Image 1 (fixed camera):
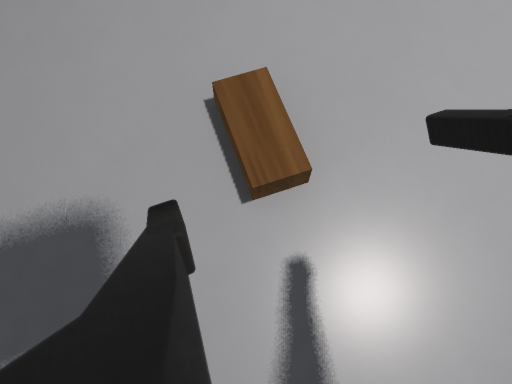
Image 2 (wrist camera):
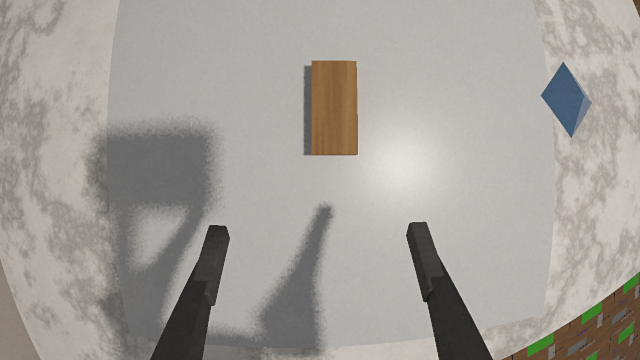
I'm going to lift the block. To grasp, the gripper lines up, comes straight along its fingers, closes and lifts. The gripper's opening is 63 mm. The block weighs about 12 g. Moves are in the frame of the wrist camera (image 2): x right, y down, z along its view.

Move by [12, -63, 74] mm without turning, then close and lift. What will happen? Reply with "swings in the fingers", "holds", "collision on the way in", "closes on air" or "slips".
holds

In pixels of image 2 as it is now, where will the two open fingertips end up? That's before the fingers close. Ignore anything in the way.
[285, 104] and [391, 103]

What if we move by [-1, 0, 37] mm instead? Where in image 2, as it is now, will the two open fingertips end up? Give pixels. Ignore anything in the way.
[249, 219] and [384, 217]

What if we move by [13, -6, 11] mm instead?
[269, 211] and [431, 208]

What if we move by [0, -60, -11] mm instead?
[221, 54] and [410, 51]

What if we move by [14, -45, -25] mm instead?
[252, 81] and [470, 85]
